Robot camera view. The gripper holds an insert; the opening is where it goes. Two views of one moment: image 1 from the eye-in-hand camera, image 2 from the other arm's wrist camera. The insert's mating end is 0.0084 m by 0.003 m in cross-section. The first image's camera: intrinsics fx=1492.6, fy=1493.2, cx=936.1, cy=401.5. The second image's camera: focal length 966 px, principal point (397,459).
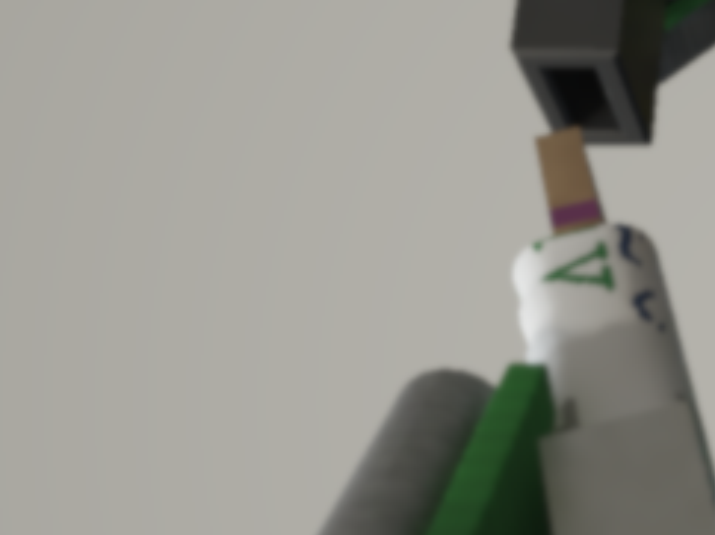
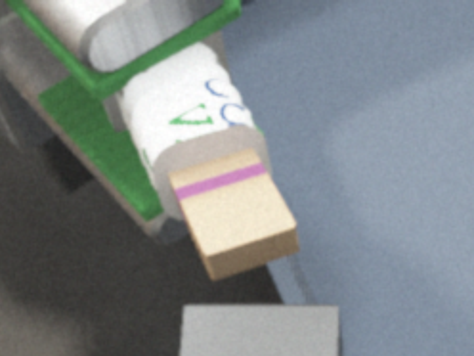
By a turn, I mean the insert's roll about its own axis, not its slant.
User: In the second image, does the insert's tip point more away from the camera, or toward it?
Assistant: Toward

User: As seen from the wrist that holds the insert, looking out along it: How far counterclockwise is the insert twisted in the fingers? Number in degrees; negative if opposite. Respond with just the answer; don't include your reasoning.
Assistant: +2
